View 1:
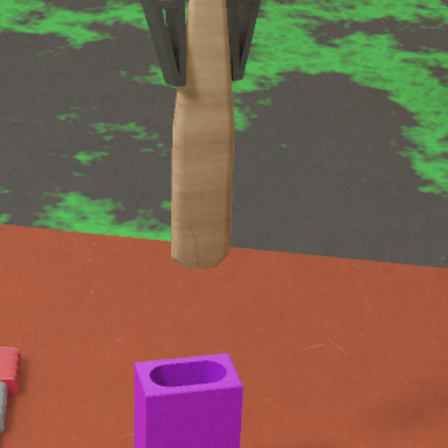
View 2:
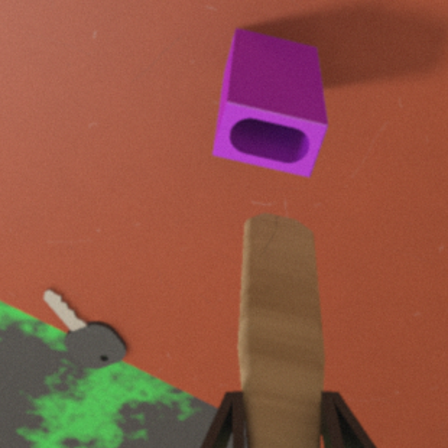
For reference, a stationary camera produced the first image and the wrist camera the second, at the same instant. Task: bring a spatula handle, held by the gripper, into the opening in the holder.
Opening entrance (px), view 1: (188, 373)
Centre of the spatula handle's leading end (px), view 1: (200, 265)
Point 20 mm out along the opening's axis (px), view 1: (189, 316)
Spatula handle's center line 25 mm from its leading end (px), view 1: (202, 184)
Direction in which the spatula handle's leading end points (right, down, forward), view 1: [-0.07, 0.78, 0.62]
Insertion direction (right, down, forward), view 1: [-0.07, 0.78, 0.63]
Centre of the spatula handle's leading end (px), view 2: (279, 221)
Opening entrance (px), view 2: (269, 141)
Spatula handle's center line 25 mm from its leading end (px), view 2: (280, 293)
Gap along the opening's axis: 0.037 m
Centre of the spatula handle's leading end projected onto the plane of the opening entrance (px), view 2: (277, 144)
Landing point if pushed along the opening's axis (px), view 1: (197, 373)

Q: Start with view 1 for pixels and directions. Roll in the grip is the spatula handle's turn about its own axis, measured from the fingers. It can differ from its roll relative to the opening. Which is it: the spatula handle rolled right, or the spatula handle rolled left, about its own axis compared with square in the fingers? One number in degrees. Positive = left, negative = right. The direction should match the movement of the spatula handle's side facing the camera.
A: 13

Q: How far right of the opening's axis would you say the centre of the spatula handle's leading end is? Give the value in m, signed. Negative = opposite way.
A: 0.003

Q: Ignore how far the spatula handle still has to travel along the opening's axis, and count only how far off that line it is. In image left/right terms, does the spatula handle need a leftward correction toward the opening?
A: Yes

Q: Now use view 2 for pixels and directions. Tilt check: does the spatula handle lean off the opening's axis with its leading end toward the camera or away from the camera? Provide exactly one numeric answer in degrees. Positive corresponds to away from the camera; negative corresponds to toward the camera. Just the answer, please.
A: 0
